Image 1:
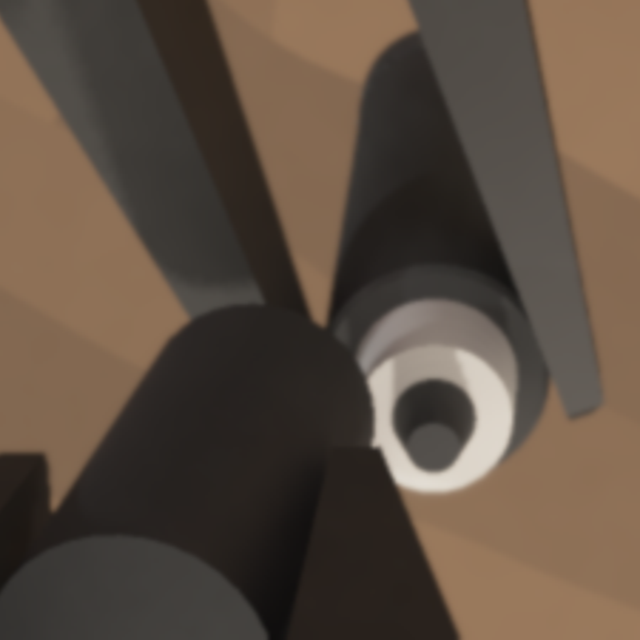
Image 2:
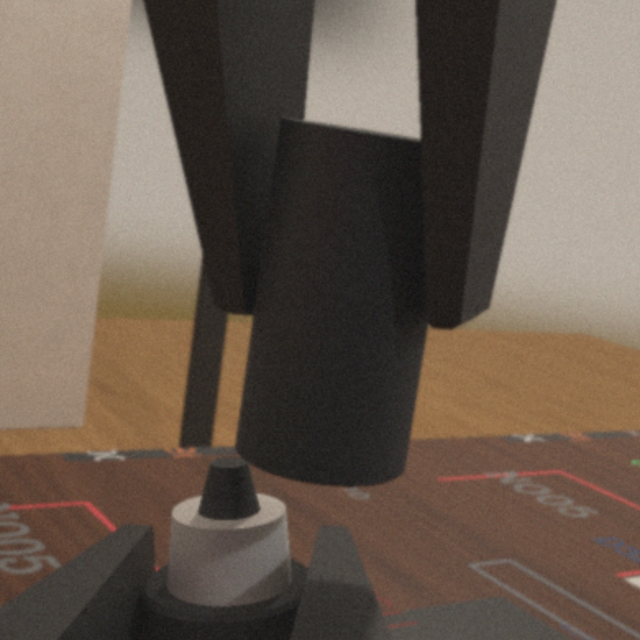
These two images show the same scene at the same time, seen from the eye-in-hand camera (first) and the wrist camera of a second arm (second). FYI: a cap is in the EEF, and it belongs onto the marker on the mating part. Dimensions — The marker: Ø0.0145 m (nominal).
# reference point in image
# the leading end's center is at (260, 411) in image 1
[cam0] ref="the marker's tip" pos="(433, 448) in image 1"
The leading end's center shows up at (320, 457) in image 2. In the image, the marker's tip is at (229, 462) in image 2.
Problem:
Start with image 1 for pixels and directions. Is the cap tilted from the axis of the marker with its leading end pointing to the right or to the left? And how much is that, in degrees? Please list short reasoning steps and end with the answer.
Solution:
Leading end at (260, 411)
30 mm back along its center line: (153, 623)
If it were straight, that would be at (216, 609)
The difference has a component of 61.7 px to the left
At about 15.76 px/mm, that's 61.7 / 15.76 = 3.9 mm
Its rear end leans asin(3.9 / 30) = 7° that way, so its leading end points to the right
Final answer: Right, 7 degrees
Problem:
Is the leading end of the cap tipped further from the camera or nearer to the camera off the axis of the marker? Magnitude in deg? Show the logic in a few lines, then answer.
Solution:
If it were straight, the cap would be seen about 25° from end-on
It's seen about 29° from end-on
Its rear end leans 29 - 25 = 4° further from the camera, so its leading end points nearer to the camera
Final answer: Nearer, 4 degrees
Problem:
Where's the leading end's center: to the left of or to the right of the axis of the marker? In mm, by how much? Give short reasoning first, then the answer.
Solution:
Leading end at (260, 411), marker at (433, 448)
Gap along the axis ≈ 3.3 mm
Pushed straight on, it lands at (264, 394)
Its miss has a component of 174.4 px to the left
Scale that way ≈ 12.44 px/mm
Offset = 174.4 / 12.44 = 14.0 mm
Final answer: Left, 14.0 mm
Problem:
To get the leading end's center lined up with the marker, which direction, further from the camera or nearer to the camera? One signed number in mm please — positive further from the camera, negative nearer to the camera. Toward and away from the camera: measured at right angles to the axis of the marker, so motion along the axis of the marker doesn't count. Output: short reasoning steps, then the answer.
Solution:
Image 1: leading end at (260, 411), marker at (433, 448)
Image 2: leading end at (320, 457), marker at (229, 462)
Let g be the gap along the axis, d the offset away from image 1's camera, and s the offset to the right in image 1
s ≈ -14.0 mm
In image 1 it looks -2.7 mm out along the axis: 0.42 g + 0.9 d + 0.09 s = -2.7
In image 2 it looks 0.1 mm out along the axis: 0.96 g + 0.23 d + 0.16 s = 0.1
Solving: g = 3.2 mm, d = -3.1 mm
Final answer: 3.1
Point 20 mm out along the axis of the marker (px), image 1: (431, 572)
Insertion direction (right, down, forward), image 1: [-0.02, -0.19, 0.98]
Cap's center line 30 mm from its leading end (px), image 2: (362, 182)
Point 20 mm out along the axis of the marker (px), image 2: (227, 291)
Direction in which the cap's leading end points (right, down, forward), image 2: [-0.16, 0.98, 0.14]
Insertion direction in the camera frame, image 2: [-0.02, 0.99, 0.13]
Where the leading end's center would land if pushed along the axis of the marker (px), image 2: (320, 487)
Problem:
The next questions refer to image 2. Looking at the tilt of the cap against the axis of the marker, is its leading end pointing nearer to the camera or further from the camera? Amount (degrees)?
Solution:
Further, 1 degree
